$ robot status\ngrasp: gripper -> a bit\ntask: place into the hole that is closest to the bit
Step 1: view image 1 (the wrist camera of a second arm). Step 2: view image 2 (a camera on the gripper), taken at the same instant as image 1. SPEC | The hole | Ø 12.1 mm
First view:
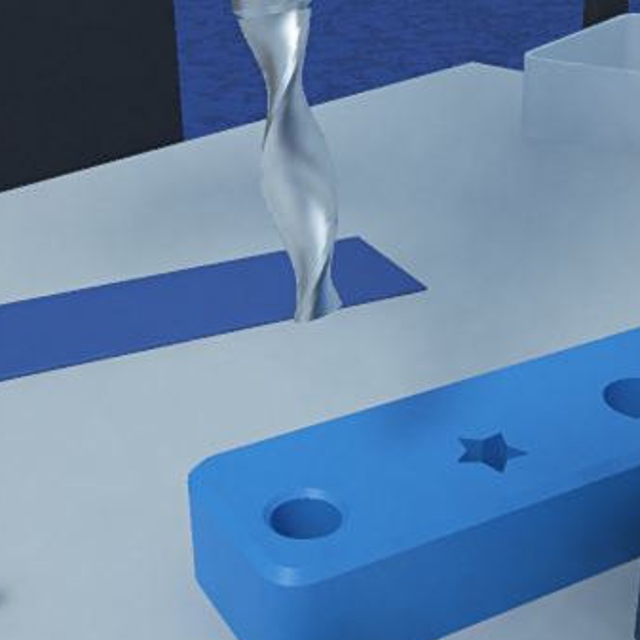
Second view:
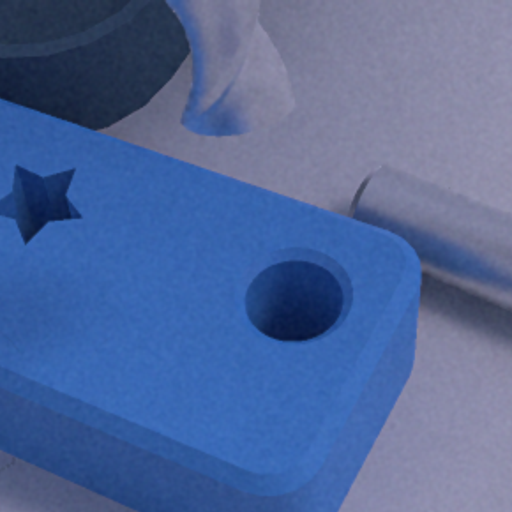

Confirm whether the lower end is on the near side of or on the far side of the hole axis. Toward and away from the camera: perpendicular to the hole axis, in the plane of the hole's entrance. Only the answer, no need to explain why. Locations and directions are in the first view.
far side
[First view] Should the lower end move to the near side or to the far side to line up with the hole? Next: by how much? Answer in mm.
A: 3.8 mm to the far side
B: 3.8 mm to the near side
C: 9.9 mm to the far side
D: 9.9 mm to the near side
B
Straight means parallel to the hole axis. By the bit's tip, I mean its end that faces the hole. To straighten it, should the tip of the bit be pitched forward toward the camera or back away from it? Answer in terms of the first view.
The tip should be pitched back away from the camera.
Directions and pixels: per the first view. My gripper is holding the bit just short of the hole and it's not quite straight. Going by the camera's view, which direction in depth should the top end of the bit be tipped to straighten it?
Toward the camera
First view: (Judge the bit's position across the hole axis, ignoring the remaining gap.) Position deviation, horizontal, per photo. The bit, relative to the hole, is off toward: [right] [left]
Right
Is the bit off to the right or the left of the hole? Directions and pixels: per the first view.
It's off to the right.
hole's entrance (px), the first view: (305, 513)
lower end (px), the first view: (318, 312)
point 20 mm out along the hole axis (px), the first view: (302, 408)
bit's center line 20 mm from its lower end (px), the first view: (299, 187)
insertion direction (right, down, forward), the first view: [0.04, 0.92, 0.40]
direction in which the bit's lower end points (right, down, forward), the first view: [0.15, 0.96, 0.22]
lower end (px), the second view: (238, 111)
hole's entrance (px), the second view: (293, 295)
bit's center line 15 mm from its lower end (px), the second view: (216, 38)
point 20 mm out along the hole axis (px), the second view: (289, 198)
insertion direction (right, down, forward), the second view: [0.19, 0.47, 0.86]
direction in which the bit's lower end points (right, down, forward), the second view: [0.28, 0.28, 0.92]
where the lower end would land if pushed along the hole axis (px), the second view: (253, 295)
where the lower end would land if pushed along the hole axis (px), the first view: (323, 499)
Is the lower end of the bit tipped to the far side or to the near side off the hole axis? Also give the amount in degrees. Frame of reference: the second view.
12° to the far side
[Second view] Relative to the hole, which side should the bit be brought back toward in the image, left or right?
Right
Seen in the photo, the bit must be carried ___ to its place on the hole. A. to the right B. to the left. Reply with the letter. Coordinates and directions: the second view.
A
